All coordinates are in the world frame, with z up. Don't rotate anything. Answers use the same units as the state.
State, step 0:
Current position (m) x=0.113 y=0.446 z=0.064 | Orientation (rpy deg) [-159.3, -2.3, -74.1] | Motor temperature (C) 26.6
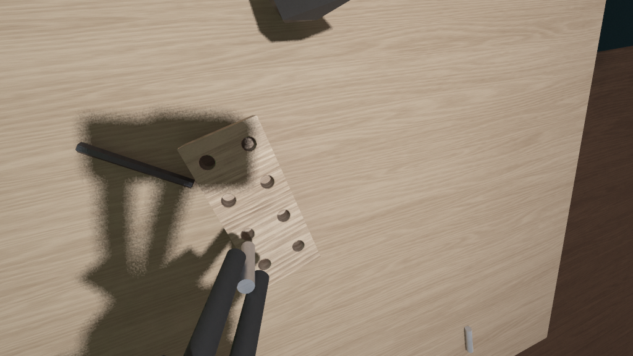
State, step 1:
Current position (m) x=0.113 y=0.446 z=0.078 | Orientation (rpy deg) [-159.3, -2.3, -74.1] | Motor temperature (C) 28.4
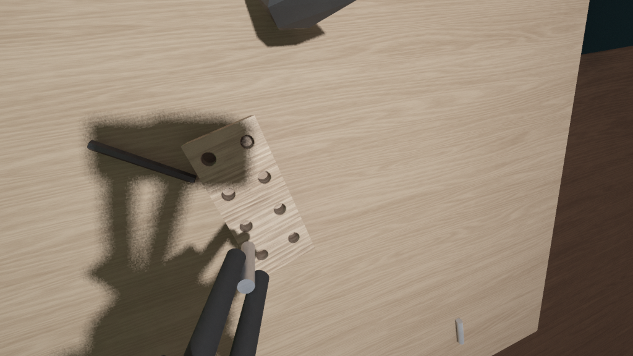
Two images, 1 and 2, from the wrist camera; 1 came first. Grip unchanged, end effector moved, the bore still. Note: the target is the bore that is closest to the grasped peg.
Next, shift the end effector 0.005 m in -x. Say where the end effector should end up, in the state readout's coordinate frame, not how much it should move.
x=0.108 y=0.446 z=0.078
